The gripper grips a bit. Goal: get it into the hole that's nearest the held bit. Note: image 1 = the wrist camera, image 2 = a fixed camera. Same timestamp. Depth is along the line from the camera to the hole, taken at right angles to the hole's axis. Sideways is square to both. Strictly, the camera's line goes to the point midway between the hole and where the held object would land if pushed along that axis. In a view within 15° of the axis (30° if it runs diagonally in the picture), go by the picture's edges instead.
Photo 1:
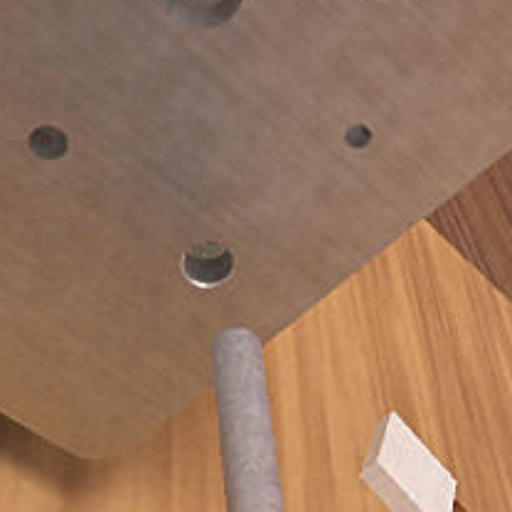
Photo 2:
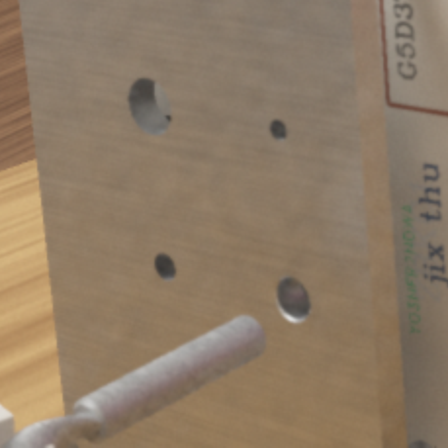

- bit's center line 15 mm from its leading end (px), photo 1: [248, 453]
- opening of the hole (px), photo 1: [208, 265]
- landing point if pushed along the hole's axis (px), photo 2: [311, 303]
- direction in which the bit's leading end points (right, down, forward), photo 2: [0.63, -0.21, 0.75]
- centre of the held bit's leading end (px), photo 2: [252, 334]
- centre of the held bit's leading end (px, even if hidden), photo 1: [235, 344]
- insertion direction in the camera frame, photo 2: [0.64, -0.22, 0.74]
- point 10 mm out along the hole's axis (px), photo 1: [212, 327]
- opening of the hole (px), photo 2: [292, 299]

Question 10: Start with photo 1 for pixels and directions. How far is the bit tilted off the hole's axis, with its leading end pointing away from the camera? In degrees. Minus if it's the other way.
0
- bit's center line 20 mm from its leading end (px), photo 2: [126, 401]
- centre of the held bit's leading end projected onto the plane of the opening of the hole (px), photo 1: [229, 280]
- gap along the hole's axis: 10.3 mm

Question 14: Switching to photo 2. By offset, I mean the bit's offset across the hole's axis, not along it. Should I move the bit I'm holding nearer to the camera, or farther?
I should move it farther.

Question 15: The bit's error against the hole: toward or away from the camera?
Toward
